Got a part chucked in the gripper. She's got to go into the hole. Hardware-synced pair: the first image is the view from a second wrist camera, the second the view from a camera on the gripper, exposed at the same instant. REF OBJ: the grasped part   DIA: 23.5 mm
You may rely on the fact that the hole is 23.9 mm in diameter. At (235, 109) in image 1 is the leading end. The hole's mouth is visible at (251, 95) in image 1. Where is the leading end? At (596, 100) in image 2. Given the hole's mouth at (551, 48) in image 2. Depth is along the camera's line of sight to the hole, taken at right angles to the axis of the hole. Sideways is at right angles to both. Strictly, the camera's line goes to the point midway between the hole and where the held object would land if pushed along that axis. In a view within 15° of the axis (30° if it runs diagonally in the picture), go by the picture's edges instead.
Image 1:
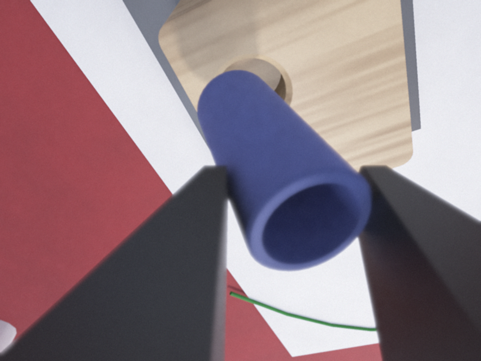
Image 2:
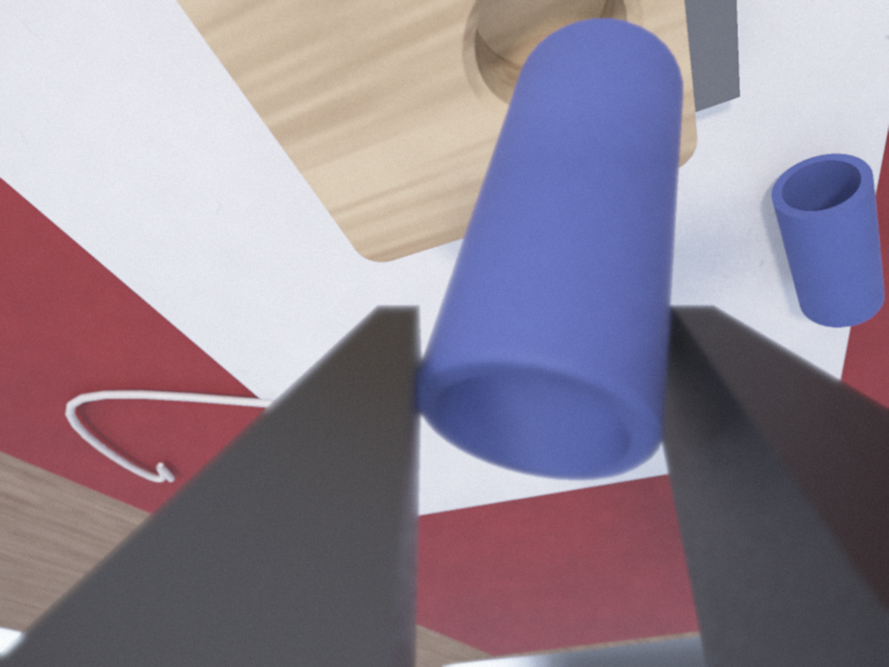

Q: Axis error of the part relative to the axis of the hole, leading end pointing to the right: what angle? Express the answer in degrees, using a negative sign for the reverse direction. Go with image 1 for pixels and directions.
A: -15
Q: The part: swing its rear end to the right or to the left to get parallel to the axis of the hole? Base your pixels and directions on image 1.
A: left
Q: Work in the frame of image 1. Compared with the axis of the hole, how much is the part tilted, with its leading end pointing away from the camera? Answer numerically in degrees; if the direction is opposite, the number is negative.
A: 5
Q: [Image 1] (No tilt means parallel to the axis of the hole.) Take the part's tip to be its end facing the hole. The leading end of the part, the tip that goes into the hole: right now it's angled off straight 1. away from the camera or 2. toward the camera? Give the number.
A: 1
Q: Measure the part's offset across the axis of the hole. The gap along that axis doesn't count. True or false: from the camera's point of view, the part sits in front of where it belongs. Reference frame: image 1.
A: True
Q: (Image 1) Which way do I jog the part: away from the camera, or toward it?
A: away
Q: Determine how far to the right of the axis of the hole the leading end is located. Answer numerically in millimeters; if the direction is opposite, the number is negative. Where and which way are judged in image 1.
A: -5.2
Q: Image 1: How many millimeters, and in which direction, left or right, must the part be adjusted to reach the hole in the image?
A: 5.2 mm, right
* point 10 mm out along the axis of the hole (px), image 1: (252, 109)
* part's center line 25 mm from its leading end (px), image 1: (260, 148)
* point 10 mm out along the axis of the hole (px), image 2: (559, 80)
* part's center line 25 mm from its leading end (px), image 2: (571, 220)
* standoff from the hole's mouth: 12.7 mm
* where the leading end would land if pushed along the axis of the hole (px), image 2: (582, 59)
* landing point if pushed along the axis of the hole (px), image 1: (235, 91)
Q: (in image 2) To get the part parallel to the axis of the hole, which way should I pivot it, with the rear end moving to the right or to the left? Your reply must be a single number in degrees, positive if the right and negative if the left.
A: 16
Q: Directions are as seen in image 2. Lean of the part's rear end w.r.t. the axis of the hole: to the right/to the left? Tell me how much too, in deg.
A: 16° left
